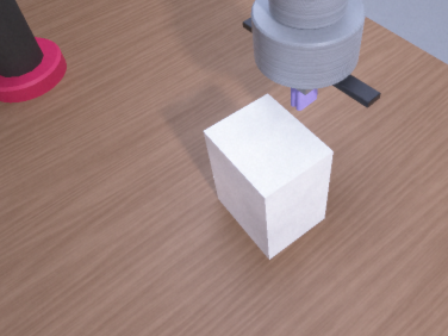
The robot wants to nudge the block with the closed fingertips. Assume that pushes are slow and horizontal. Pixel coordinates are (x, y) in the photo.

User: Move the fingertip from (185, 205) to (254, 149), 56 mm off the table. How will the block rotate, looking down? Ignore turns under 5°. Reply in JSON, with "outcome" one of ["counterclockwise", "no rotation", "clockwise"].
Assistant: {"outcome": "clockwise"}
